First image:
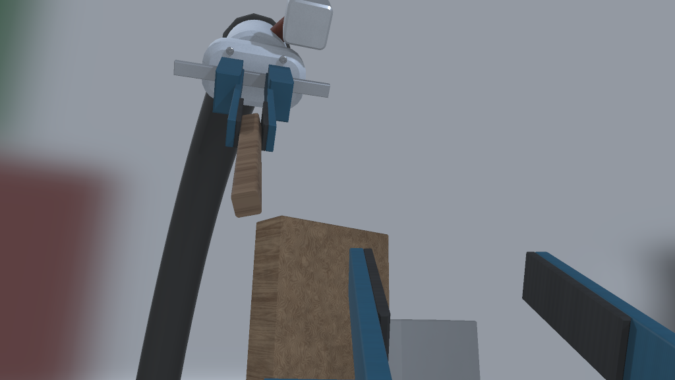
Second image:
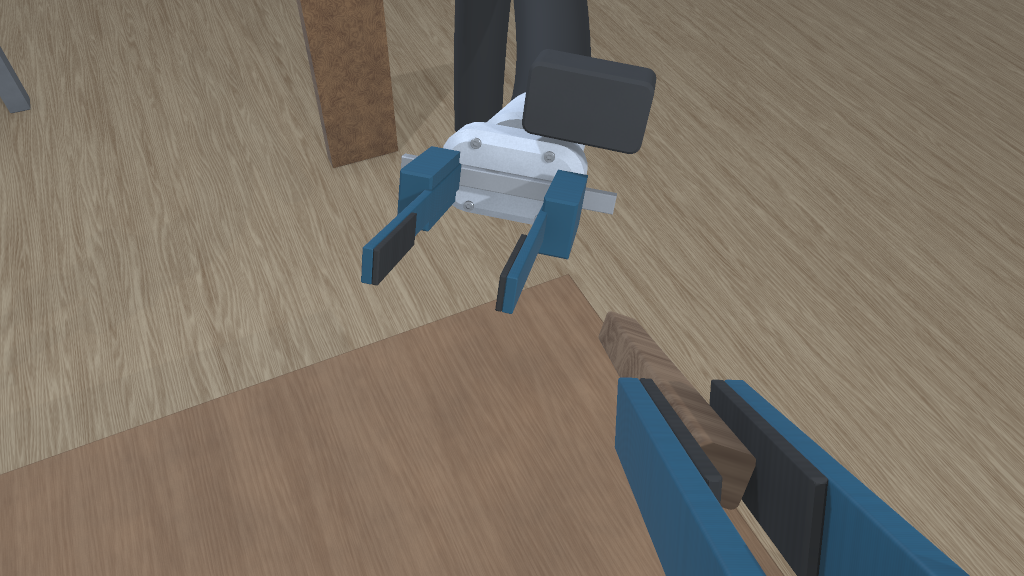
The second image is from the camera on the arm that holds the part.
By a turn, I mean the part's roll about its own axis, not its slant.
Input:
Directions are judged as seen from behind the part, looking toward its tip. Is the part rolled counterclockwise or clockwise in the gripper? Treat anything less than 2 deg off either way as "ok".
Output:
clockwise
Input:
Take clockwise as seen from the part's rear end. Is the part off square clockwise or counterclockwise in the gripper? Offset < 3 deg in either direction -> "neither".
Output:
clockwise
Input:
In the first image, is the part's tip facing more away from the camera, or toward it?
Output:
toward
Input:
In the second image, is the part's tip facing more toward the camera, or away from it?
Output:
away
